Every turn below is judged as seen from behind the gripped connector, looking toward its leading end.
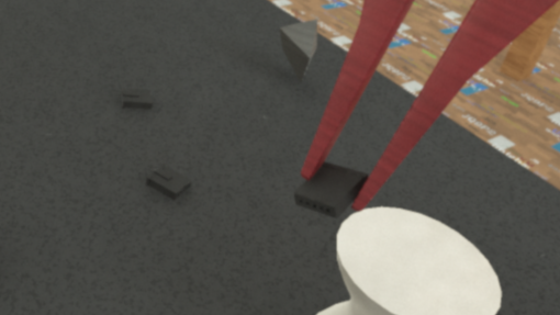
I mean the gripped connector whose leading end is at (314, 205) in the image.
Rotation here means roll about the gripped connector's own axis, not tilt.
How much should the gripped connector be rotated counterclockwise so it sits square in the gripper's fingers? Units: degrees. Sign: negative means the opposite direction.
+28
